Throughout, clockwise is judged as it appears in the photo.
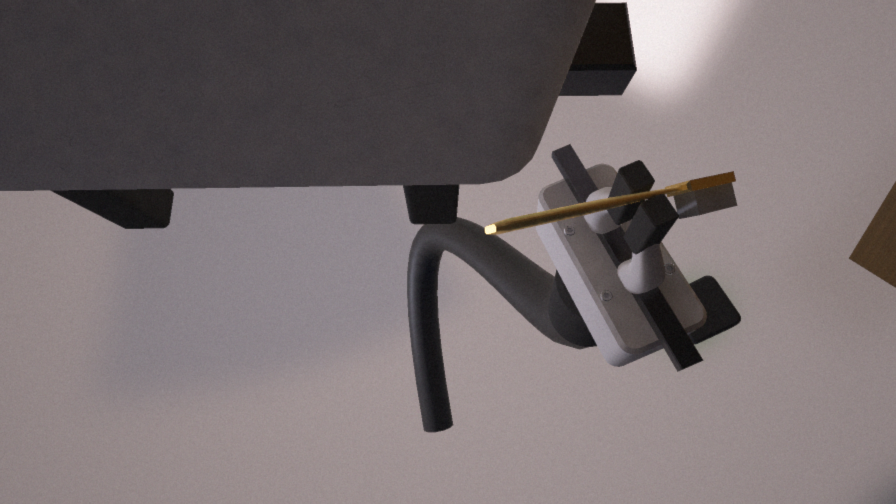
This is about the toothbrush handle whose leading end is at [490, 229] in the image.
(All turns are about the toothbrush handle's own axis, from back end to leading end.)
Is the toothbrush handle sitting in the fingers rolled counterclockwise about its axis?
no
